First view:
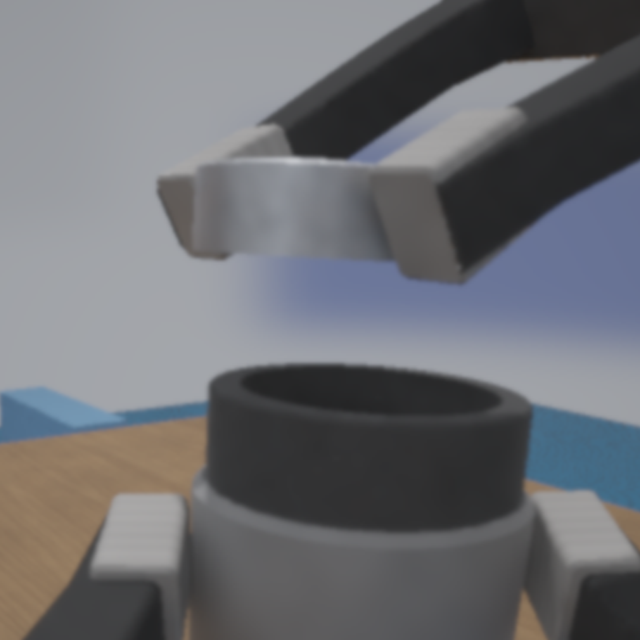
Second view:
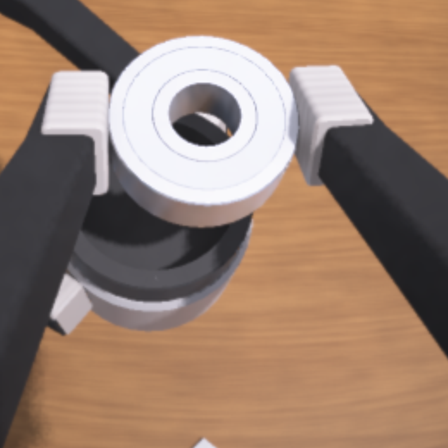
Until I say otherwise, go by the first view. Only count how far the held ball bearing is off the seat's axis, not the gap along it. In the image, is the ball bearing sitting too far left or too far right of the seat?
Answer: Left

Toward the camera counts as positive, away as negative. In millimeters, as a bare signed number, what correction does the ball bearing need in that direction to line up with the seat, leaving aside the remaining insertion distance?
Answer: 3.4

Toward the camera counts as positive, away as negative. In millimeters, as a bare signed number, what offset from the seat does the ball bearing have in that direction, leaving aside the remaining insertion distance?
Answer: -3.4

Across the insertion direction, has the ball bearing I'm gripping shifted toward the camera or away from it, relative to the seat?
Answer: It has shifted away from the camera.
